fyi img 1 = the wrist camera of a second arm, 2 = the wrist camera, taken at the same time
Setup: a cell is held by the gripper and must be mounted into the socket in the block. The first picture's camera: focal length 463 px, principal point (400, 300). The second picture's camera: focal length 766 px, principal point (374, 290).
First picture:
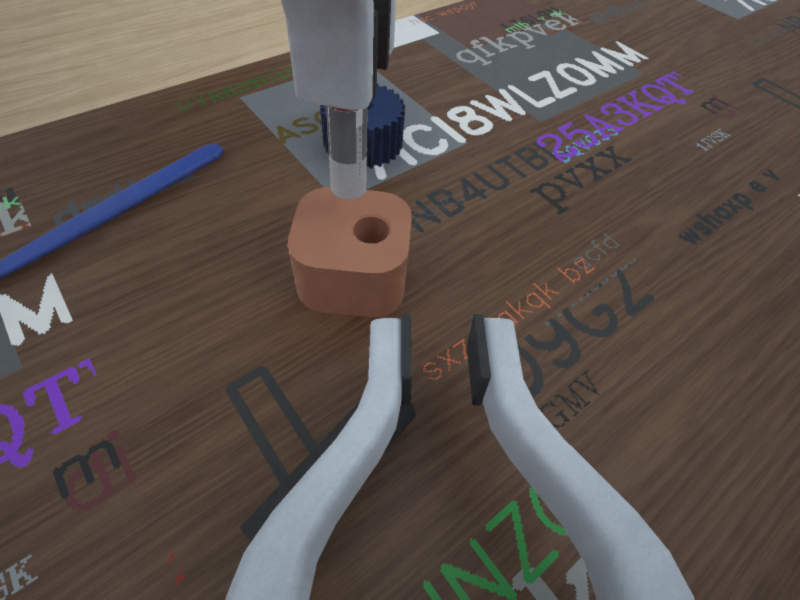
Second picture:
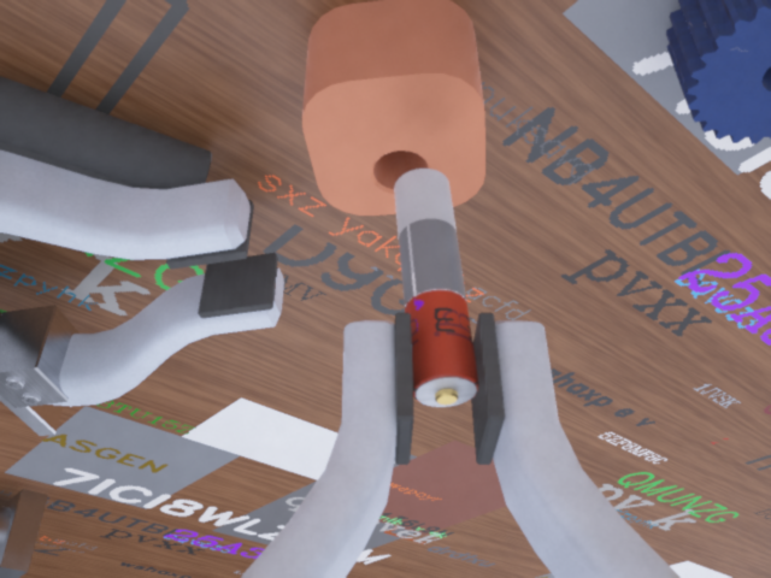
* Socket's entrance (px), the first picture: (371, 228)
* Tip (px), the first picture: (348, 188)
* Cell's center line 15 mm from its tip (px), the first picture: (347, 145)
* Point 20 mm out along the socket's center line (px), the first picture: (371, 178)
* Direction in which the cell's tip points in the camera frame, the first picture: [-0.07, 0.61, 0.79]
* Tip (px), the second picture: (421, 186)
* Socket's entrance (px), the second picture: (401, 173)
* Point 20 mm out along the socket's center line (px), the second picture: (403, 248)
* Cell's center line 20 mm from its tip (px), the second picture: (431, 270)
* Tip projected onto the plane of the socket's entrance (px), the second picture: (419, 144)
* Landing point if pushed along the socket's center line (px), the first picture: (349, 216)
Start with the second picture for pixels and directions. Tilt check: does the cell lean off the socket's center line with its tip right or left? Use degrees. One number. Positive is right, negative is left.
-3
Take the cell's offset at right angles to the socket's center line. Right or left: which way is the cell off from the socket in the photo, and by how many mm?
Right, 4 mm
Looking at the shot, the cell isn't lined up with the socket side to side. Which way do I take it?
Left
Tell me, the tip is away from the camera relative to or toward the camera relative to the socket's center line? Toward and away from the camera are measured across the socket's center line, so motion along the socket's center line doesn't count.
Toward
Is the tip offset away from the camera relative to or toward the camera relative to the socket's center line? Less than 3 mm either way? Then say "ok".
Toward
